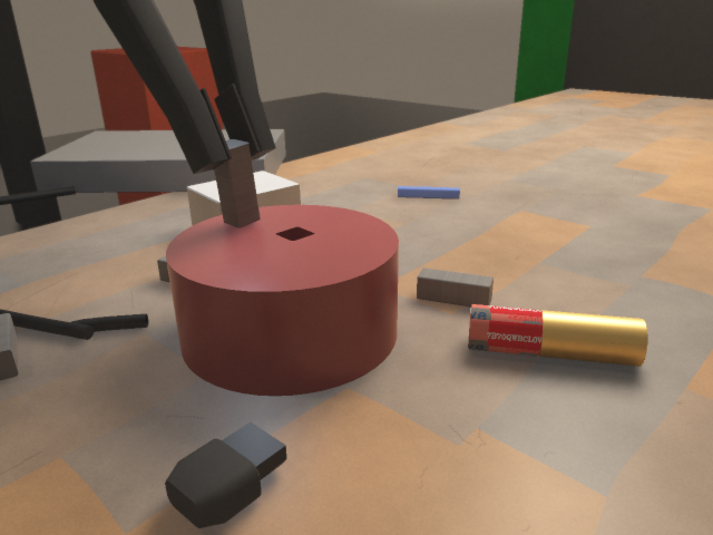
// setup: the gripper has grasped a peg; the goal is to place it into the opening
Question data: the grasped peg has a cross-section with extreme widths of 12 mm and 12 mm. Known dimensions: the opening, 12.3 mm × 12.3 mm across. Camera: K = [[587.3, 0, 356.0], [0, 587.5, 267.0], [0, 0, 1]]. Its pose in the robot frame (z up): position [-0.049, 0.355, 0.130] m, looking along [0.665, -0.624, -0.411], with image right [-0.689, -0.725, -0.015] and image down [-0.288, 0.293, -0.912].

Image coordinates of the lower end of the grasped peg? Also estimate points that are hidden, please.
(242, 220)
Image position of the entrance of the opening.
(295, 233)
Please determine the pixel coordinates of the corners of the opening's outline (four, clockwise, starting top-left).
(274, 233), (297, 226), (316, 233), (292, 241)
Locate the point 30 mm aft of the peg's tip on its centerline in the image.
(230, 153)
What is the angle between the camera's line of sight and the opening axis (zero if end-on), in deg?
69.2°
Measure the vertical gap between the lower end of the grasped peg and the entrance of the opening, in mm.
2 mm
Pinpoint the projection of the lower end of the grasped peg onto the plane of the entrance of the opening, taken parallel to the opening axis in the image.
(242, 224)
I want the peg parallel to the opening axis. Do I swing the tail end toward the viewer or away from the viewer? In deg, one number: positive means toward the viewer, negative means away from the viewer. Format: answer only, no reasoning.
-3.1
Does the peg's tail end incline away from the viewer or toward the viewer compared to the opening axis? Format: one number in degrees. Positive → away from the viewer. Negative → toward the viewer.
-3.1
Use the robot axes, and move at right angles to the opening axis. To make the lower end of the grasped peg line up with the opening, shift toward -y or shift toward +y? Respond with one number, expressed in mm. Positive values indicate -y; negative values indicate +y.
9
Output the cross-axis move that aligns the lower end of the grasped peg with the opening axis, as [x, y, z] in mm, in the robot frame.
[-25.6, -8.9, 0.0]
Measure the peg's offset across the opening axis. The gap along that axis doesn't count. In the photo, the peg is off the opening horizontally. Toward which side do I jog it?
The right side
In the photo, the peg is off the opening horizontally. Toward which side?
The left side
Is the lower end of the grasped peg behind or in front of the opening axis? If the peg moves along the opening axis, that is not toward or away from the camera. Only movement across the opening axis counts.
behind
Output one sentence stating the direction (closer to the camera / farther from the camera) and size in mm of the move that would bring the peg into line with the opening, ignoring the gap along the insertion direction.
Move it 16 mm closer to the camera.
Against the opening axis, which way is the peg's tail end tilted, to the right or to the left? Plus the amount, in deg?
left, 3.5°
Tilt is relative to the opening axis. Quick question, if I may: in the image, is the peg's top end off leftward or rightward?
It is off 3.5° leftward.
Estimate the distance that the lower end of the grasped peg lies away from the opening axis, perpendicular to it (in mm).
27 mm
